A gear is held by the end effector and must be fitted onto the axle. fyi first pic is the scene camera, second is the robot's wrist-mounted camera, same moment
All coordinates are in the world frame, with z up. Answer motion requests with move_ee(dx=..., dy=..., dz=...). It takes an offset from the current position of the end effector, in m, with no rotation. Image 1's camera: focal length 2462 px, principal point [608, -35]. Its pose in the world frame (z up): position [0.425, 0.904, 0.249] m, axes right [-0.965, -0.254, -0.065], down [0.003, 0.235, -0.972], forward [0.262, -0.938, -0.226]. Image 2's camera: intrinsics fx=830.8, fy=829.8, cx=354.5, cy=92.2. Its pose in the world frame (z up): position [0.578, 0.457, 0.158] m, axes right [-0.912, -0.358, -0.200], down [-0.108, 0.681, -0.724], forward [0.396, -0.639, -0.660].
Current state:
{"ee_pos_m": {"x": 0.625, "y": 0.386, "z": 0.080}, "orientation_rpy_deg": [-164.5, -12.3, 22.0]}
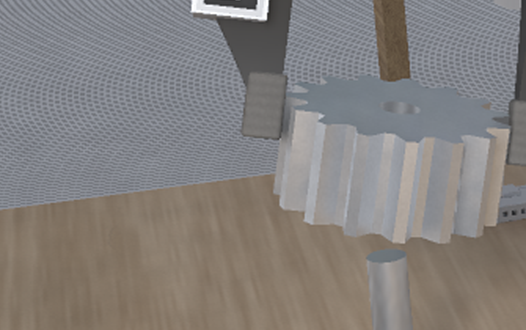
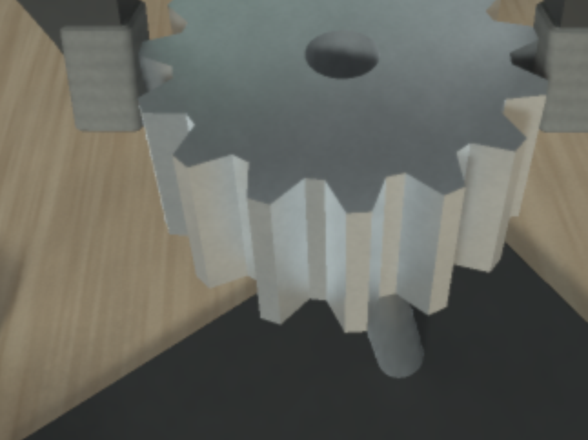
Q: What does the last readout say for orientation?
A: [-164.5, -12.3, 22.0]
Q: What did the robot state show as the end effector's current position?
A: {"x": 0.625, "y": 0.386, "z": 0.080}
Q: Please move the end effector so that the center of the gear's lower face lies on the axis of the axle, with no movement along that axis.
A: move_ee(dx=0.003, dy=-0.004, dz=0.000)
